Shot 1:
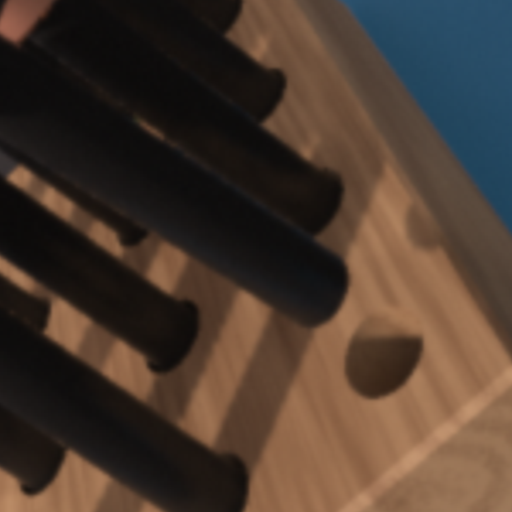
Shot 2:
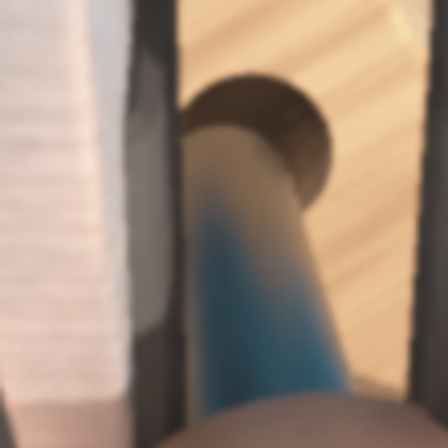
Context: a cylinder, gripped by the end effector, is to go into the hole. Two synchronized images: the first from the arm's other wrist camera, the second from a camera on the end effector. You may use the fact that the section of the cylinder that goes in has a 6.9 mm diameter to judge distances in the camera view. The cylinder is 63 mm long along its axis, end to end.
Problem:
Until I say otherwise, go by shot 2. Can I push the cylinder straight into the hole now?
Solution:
Not yet. Tilt the cylinder's back end 5° to the left, pivoting on its tip. Shift the cylinder 1.2 mm to the right. Then slide it straight in.
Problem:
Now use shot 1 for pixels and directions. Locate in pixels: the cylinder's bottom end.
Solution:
(317, 289)
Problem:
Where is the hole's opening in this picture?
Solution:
(383, 350)
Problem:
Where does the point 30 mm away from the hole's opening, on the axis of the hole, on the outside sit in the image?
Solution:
(118, 157)
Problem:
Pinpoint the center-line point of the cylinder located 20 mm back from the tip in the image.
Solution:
(141, 175)
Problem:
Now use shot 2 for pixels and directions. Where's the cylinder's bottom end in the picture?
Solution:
(222, 195)
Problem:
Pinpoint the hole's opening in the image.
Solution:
(251, 152)
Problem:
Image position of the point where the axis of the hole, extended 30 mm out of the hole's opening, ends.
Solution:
(234, 340)
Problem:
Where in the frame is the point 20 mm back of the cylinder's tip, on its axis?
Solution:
(247, 313)
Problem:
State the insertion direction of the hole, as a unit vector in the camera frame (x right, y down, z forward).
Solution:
[0.01, -0.23, 0.97]
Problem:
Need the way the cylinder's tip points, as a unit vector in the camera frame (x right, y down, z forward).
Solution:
[-0.07, -0.21, 0.98]
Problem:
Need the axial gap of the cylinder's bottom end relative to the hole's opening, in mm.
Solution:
7.8 mm
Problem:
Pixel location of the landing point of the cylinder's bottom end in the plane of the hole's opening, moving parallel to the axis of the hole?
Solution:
(227, 154)
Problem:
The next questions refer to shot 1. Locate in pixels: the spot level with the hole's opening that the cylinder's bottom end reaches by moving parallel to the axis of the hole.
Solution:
(383, 337)
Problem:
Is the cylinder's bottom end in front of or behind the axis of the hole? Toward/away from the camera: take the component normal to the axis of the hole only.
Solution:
behind
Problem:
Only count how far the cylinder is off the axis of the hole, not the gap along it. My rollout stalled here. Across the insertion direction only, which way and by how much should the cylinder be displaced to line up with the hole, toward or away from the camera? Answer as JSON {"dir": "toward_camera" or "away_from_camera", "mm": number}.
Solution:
{"dir": "toward_camera", "mm": 0.8}
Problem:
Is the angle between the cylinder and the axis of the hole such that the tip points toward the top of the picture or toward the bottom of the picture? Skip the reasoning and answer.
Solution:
up
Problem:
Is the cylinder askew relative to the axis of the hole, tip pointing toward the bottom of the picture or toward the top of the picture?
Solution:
up
